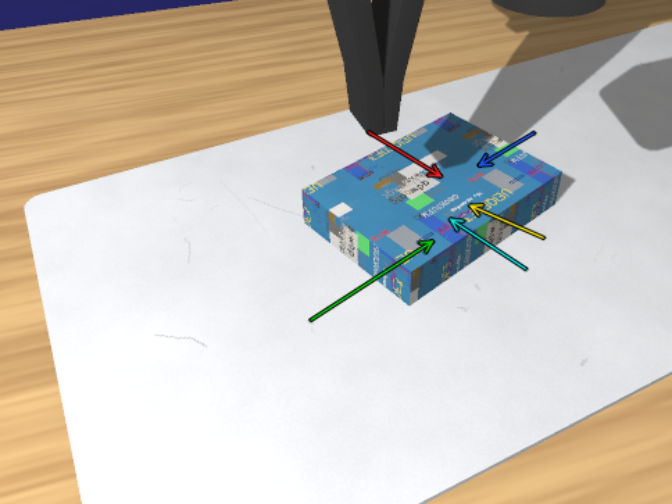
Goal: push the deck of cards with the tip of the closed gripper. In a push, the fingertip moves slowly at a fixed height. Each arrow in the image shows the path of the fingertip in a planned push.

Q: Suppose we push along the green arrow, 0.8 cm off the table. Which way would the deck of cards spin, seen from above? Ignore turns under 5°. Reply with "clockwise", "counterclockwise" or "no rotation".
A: counterclockwise

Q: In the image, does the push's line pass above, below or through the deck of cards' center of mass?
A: Below it

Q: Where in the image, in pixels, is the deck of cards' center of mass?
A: (432, 197)

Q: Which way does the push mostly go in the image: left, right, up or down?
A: right

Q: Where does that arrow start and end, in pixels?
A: From (310, 320) to (432, 241)
